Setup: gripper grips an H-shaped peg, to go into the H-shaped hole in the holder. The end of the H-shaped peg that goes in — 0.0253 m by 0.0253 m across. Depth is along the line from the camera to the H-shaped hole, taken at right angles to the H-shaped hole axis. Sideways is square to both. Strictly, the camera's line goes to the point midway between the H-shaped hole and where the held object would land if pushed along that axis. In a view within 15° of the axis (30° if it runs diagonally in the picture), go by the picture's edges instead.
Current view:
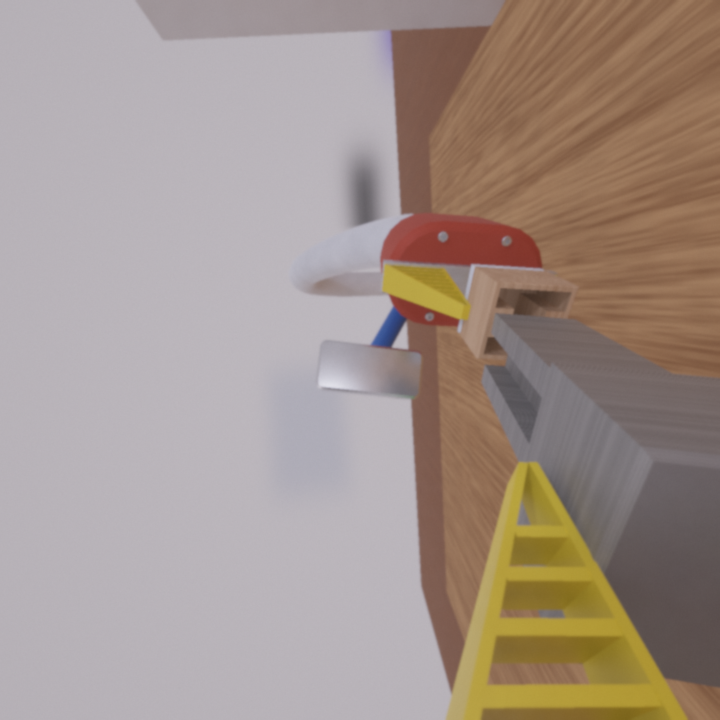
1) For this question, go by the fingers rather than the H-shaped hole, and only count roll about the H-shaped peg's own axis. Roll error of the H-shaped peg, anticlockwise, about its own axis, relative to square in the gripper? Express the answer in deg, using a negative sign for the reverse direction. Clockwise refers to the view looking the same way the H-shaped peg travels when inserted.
0

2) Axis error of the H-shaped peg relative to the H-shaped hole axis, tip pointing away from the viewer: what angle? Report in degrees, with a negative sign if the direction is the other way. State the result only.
11

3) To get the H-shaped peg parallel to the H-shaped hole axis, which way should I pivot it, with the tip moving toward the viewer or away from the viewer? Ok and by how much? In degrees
11 degrees toward

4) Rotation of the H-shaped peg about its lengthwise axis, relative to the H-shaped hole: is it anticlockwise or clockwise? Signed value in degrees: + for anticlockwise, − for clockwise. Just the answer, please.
1
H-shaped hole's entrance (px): [526, 324]
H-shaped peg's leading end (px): [525, 352]
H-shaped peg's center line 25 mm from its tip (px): [554, 382]
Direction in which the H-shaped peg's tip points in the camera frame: [0.12, -0.36, 0.93]
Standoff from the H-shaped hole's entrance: 1.2 cm
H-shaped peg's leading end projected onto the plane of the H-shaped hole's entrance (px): [512, 338]
